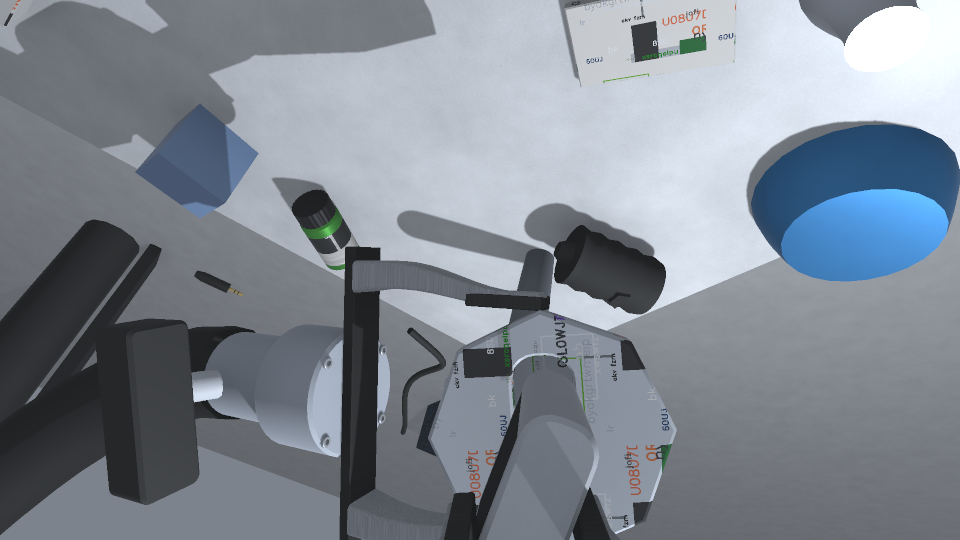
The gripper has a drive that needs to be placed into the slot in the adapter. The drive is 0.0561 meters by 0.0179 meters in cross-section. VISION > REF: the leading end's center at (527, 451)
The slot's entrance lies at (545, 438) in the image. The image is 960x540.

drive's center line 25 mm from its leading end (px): (526, 478)
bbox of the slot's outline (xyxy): [510, 355, 581, 522]
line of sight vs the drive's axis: 17°
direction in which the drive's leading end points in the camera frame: [0.10, 0.02, 0.99]
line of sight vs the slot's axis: 16°
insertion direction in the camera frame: [0.13, 0.02, 0.99]
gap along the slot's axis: 20.6 mm
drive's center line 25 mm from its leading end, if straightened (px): (523, 479)
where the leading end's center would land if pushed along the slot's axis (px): (529, 433)

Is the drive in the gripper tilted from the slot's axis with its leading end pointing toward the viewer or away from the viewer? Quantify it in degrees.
1° away

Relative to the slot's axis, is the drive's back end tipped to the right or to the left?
right

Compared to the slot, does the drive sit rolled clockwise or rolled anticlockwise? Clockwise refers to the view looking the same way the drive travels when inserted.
clockwise

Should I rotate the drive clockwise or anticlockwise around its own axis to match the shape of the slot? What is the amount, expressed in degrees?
25° anticlockwise

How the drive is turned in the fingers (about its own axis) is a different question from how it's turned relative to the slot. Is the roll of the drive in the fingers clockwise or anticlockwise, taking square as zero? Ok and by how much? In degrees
25° clockwise

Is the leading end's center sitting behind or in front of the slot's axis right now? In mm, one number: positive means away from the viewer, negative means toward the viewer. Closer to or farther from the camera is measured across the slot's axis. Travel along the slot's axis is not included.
-1.2
